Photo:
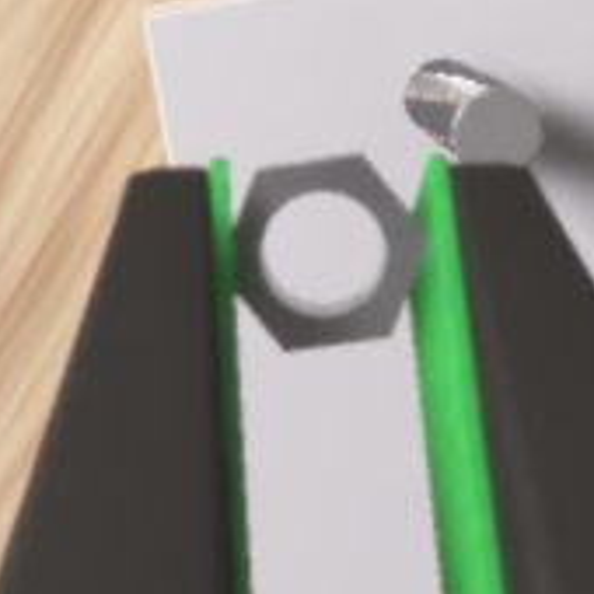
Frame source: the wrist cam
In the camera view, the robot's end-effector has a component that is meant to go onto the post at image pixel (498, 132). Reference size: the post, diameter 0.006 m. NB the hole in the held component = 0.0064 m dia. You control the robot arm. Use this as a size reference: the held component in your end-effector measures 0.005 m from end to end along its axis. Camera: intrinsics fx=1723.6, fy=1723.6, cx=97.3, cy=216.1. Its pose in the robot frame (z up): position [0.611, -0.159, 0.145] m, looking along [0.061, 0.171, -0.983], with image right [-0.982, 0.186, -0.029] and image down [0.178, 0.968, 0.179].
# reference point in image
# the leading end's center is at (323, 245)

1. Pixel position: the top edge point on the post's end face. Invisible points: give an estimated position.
(500, 87)
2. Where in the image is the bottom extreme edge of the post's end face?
(496, 177)
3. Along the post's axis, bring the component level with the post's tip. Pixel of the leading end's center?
(297, 193)
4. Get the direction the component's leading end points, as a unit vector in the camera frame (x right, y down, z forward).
[0.14, -0.07, 0.99]
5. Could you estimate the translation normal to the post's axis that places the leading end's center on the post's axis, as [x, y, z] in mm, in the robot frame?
[-13.2, -1.6, 0.0]
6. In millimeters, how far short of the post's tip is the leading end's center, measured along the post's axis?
Hard to tell from nearly end-on: probably 13 to 25 mm. A look from the side would help.
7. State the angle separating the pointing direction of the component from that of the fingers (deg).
56°
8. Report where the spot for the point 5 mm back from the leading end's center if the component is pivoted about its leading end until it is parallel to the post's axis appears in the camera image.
(333, 264)
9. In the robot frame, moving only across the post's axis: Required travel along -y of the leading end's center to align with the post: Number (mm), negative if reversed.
1.6
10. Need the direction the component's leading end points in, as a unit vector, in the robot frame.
[-0.09, 0.12, -0.99]
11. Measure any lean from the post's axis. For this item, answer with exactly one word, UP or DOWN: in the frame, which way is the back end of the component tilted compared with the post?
UP
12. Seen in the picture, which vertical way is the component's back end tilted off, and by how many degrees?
Up, 6°
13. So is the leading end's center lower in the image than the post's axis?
yes
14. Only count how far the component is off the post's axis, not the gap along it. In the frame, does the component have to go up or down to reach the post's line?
It has to go up in the frame.
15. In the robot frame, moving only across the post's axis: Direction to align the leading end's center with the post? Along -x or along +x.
-x
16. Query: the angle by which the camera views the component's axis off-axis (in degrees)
5°
